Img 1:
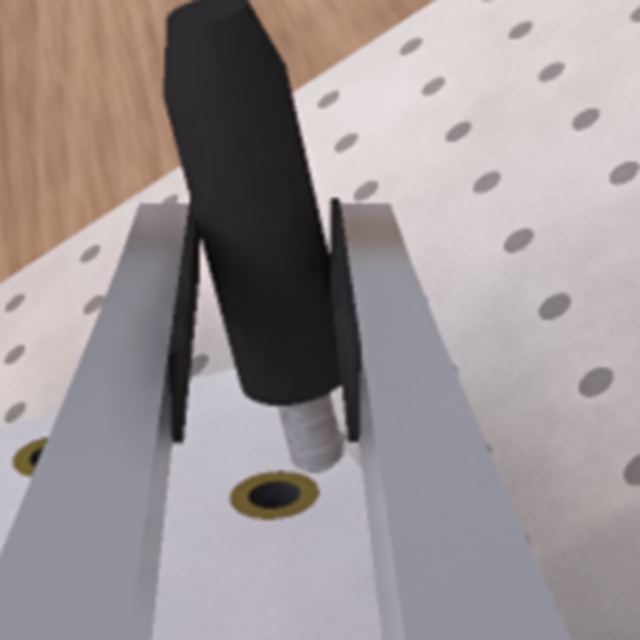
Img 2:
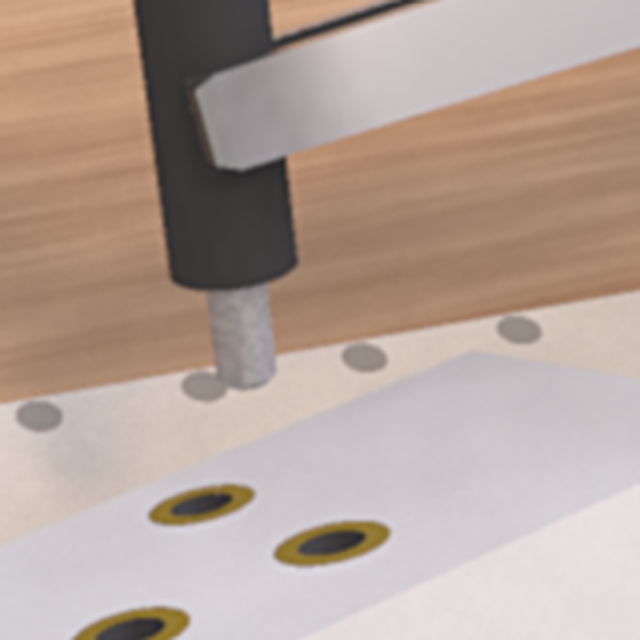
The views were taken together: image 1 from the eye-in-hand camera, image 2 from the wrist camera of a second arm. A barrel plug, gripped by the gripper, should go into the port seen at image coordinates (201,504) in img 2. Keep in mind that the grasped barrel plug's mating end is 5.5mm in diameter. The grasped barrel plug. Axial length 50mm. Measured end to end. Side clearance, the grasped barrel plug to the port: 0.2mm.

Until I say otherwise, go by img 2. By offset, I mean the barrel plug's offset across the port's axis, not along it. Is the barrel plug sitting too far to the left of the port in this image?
No
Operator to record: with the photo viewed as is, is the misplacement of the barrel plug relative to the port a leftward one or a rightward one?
Rightward
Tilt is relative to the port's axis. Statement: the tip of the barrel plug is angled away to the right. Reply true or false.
false
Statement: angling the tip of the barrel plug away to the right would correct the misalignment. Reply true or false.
true
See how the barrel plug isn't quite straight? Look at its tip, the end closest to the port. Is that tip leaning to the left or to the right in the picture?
Left
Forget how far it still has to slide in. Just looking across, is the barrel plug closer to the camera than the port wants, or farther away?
farther away
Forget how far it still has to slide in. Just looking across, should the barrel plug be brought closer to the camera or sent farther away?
closer
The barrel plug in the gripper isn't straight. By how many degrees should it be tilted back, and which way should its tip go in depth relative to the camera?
6°, tip toward the camera
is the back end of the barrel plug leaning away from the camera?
no
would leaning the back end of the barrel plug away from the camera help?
yes
